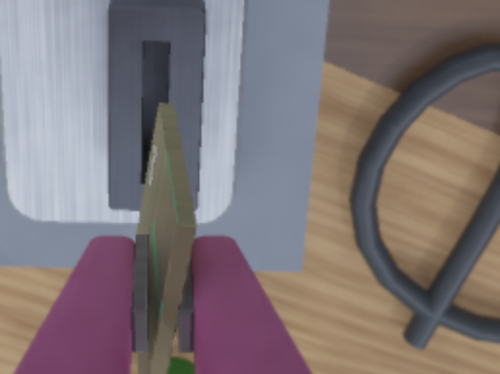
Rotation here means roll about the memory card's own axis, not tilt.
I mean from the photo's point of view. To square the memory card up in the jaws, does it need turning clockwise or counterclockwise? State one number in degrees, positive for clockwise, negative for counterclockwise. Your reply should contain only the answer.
-9.4

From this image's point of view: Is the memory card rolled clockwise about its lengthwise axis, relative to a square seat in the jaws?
Yes

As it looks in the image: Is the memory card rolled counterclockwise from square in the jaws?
No

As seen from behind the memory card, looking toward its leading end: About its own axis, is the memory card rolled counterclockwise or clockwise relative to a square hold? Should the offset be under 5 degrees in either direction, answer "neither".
Clockwise
